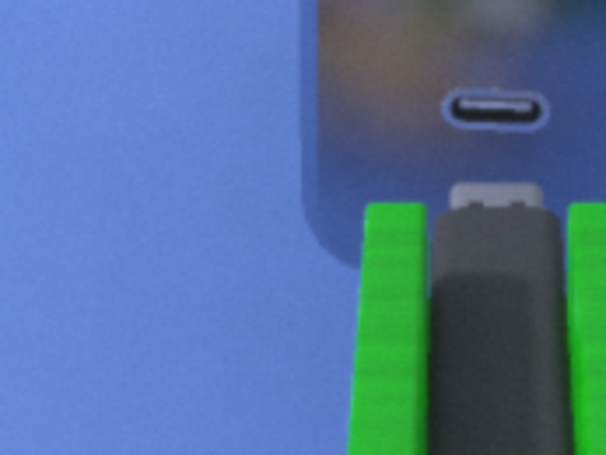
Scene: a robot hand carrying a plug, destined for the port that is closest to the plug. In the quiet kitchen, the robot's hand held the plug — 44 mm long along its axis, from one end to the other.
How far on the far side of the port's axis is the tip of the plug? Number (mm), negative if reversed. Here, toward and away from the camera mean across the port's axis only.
-0.5

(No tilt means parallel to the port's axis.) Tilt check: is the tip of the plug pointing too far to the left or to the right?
left

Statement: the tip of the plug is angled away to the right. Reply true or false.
false

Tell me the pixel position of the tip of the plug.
[496, 192]

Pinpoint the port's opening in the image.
[495, 110]

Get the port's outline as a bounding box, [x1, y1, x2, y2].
[449, 95, 541, 124]

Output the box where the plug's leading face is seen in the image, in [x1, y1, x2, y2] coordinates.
[450, 181, 542, 204]

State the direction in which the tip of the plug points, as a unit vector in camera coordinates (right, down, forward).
[0.01, -0.46, 0.89]

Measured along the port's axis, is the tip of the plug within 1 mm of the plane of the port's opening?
No

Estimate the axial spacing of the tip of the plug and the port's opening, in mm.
13.5

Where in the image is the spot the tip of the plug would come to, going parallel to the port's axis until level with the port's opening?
[499, 105]

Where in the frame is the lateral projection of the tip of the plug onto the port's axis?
[492, 197]
